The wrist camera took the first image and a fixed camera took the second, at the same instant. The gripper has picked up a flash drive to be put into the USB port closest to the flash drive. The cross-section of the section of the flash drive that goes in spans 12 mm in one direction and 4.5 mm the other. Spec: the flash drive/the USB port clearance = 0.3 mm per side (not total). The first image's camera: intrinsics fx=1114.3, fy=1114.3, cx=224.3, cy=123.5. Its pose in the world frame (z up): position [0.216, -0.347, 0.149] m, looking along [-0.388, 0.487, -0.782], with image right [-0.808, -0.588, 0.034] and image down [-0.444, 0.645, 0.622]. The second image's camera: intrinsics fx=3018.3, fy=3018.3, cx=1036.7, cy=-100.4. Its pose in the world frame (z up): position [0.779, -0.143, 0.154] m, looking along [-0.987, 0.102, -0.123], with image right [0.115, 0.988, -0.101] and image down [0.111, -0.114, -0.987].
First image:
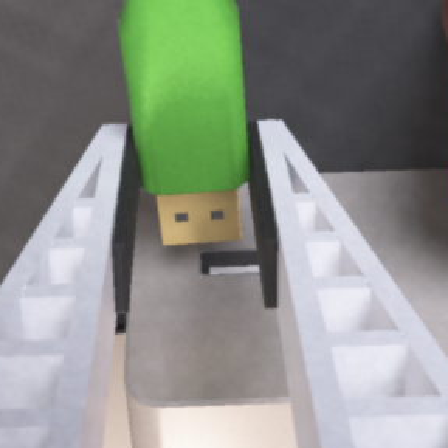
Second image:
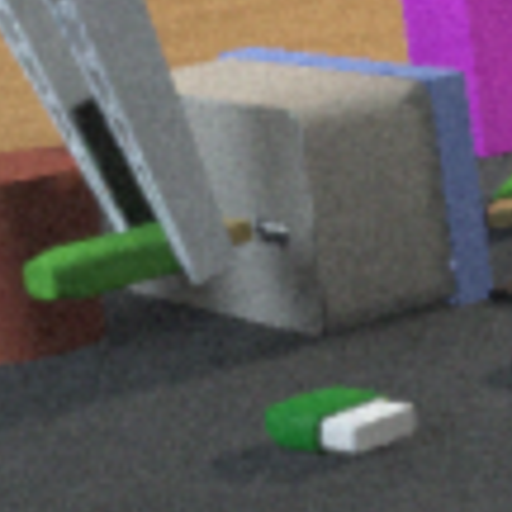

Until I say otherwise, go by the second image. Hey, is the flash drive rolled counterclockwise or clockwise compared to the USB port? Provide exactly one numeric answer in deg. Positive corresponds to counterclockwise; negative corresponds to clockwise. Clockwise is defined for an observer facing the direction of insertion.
0
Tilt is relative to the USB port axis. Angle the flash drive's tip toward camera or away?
toward
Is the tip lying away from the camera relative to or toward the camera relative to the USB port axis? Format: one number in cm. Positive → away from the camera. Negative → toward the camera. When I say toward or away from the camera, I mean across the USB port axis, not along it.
-0.65
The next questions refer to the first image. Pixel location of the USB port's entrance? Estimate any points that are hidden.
(239, 262)
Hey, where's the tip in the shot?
(202, 233)
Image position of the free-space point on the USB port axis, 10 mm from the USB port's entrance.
(238, 216)
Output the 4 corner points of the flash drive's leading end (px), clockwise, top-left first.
(162, 226), (240, 220), (242, 240), (162, 246)
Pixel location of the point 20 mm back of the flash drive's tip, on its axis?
(190, 131)
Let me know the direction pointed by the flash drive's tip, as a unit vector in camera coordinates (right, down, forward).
[0.07, 0.78, 0.62]
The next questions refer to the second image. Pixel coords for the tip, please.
(237, 228)
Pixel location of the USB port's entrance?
(271, 232)
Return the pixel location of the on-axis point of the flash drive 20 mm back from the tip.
(152, 251)
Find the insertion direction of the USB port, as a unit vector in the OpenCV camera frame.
[0.72, -0.16, 0.68]
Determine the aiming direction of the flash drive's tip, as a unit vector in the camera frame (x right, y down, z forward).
[0.69, -0.16, 0.71]
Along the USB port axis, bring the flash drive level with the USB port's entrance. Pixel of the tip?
(283, 216)
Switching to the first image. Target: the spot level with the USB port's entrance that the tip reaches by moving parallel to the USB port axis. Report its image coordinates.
(204, 281)
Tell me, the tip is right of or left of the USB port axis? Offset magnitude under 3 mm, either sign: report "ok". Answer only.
Left
